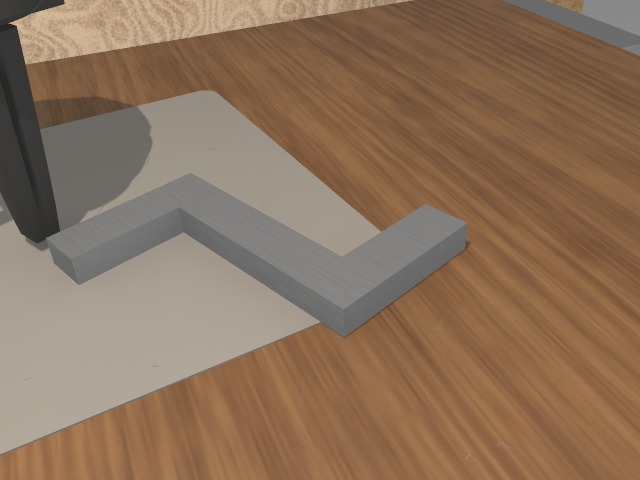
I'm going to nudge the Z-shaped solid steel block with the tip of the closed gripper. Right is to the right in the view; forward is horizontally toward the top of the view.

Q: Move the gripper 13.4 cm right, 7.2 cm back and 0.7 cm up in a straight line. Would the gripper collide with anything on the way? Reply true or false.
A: true
